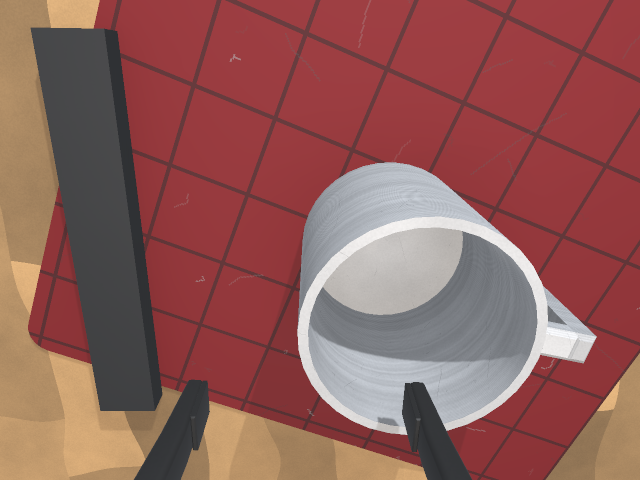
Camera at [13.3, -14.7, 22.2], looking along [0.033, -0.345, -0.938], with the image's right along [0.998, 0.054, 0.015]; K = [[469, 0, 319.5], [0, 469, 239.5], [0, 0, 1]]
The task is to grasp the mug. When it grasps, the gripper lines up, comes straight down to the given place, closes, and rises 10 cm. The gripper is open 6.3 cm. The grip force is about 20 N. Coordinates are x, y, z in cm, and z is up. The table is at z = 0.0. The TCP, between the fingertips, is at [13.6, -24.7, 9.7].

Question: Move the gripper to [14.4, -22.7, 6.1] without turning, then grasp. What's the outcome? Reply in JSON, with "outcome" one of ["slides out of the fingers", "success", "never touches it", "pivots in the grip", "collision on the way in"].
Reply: {"outcome": "success"}

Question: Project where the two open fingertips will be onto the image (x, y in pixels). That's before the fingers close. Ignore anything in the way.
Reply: [249, 292] and [414, 294]

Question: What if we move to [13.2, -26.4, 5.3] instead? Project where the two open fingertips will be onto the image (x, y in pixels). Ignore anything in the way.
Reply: [223, 359] and [371, 361]

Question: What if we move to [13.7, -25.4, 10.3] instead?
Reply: [208, 426] and [407, 428]
